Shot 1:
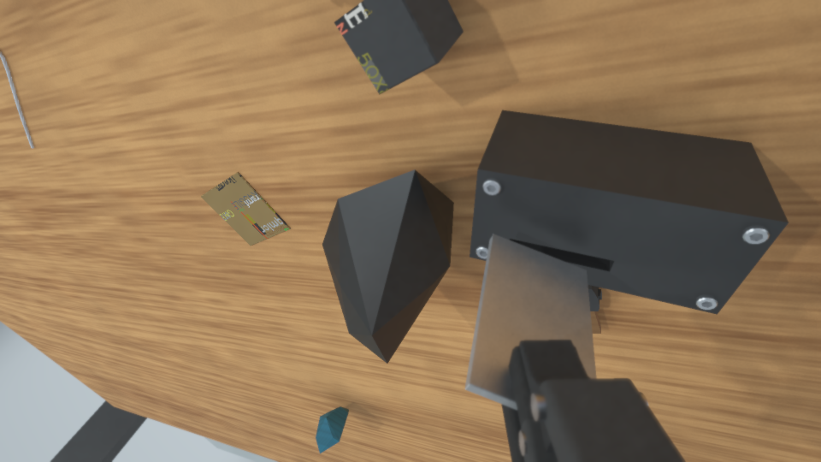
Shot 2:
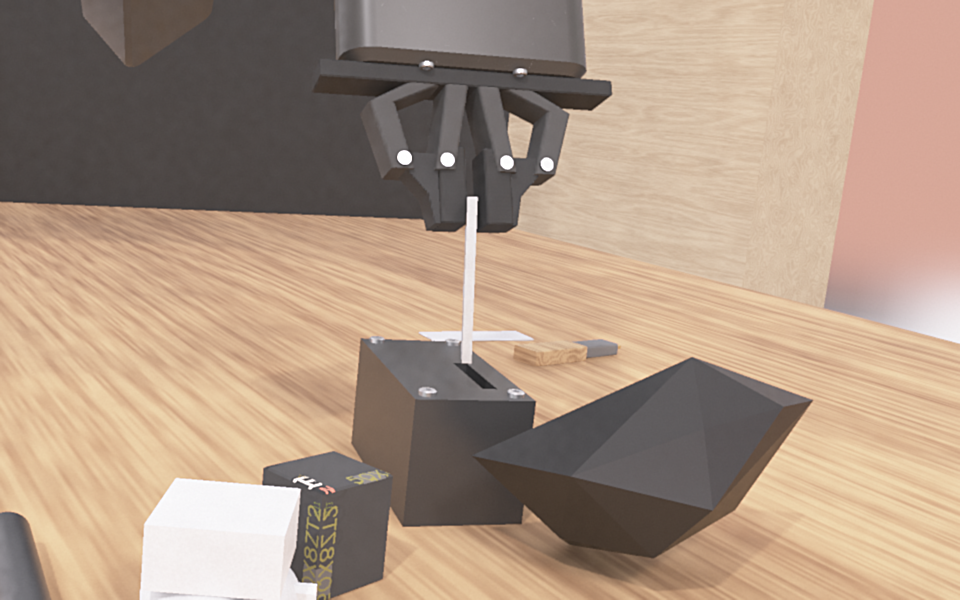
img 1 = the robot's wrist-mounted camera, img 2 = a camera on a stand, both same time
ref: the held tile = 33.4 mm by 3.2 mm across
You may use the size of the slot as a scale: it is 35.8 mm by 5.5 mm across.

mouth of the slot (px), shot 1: x=558, y=254
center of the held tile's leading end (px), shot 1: x=537, y=254
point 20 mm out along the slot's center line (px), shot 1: x=553, y=297
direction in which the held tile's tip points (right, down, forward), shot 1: [0.25, -0.62, 0.74]
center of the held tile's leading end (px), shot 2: x=465, y=356
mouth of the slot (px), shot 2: x=474, y=375
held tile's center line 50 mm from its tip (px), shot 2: x=471, y=213
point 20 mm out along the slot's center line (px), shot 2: x=480, y=321
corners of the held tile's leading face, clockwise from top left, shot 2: x=461, y=349, x=469, y=349, x=471, y=363, x=461, y=363
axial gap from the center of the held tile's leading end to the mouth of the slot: 8.8 mm
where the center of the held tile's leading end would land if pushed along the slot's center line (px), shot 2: x=463, y=380
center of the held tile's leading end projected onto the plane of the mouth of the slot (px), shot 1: x=540, y=237
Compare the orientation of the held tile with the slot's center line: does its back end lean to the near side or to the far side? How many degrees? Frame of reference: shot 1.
near side, 2.0°
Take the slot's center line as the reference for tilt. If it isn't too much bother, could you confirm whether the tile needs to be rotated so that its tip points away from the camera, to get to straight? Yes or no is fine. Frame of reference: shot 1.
No
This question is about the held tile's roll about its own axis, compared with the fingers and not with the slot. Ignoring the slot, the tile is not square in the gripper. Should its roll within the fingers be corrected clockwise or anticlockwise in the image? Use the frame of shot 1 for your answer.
Anticlockwise
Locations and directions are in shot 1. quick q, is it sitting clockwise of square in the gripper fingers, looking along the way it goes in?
yes
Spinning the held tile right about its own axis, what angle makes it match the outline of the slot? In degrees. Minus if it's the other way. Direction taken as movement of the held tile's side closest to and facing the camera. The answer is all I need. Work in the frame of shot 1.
-16.9
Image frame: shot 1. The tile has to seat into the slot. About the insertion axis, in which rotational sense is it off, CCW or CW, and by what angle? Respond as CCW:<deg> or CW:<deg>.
CW:16.9
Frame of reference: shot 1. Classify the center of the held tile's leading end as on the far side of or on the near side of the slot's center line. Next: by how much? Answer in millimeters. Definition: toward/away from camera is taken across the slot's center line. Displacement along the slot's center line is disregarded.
near side, 7.0 mm
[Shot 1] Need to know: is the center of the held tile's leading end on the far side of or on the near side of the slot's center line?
near side
